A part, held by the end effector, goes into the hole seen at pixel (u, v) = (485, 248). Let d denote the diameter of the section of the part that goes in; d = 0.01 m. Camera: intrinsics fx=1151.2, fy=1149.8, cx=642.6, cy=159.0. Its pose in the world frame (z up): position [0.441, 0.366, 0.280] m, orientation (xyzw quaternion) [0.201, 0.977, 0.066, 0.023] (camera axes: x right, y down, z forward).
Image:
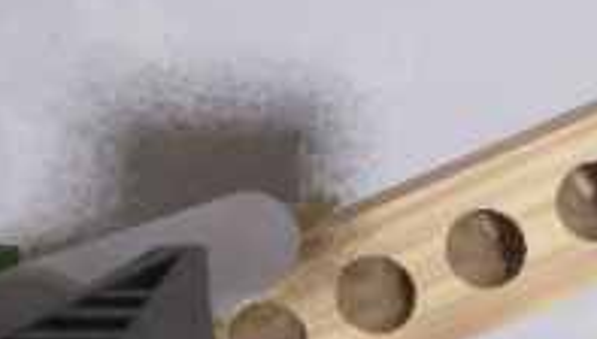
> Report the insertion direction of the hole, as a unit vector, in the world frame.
[0.00, 0.00, -1.00]

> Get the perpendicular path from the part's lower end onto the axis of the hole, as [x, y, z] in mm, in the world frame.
[-24.0, 21.0, 0.0]

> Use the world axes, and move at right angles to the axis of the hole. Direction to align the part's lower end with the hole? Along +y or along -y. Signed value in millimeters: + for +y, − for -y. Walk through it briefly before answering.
Move right ≈ 30.3 mm, along [-0.92, 0.40, 0.00]
Move toward the bottom of the picture ≈ 9.8 mm, along [0.40, 0.92, 0.00]
y: 30.3 × 0.4 + 9.8 × 0.92 = 21.1 mm
Final answer: 21.1

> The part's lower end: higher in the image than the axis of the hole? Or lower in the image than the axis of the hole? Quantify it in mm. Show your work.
Tip at (335, 202), hole at (485, 248)
Gap along the axis ≈ 0.8 mm
Pushed straight in, it lands at (336, 201)
Its miss has a component of 46.9 px toward the top of the picture
Scale that way ≈ 4.79 px/mm
Offset = 46.9 / 4.79 = 9.8 mm
Final answer: 9.8 mm higher

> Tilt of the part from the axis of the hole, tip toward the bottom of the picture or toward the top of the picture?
Down

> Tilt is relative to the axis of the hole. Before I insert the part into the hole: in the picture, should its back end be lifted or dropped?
Dropped

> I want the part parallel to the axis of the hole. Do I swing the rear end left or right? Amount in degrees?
1° right
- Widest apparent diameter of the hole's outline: 82 px
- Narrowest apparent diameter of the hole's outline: 79 px
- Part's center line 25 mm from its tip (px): (294, 221)
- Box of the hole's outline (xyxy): [444, 208, 526, 288]
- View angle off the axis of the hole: 15°
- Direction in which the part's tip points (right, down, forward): [0.04, -0.10, 0.99]
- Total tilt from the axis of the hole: 3°
